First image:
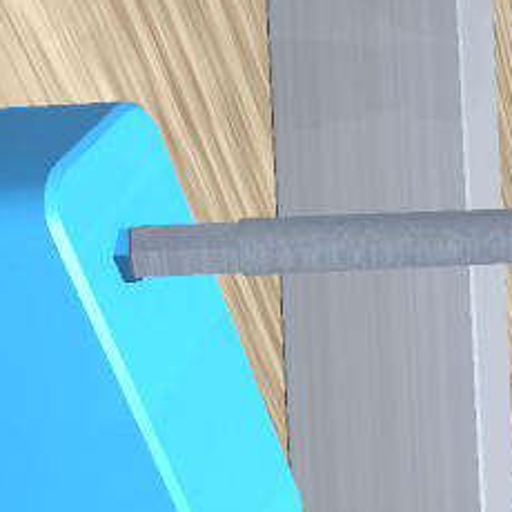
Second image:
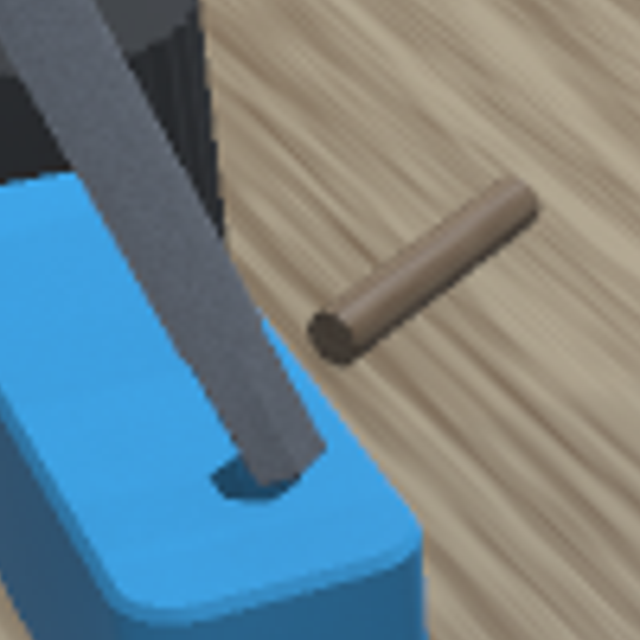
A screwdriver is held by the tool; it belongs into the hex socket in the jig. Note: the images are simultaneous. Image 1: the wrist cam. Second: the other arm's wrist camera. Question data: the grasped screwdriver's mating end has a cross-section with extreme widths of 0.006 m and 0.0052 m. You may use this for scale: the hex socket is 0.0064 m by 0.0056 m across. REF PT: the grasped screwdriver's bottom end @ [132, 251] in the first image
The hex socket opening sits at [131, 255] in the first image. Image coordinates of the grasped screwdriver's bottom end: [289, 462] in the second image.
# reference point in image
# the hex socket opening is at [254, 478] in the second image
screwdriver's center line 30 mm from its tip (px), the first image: [445, 238]
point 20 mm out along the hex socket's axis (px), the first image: [324, 245]
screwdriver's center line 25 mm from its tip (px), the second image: [107, 131]
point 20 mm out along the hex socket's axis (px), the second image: [224, 209]
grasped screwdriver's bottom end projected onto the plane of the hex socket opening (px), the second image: [291, 483]
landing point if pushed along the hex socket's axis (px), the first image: [116, 252]
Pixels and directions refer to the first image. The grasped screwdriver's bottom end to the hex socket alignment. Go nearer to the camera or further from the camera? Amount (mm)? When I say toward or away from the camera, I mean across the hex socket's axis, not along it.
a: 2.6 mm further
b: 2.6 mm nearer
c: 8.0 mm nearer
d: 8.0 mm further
a
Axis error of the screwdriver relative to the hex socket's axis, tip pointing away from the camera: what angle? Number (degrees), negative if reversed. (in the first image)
-21.7
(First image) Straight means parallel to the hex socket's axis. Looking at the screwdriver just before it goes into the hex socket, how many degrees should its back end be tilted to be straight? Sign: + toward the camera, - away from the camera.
+21.7°
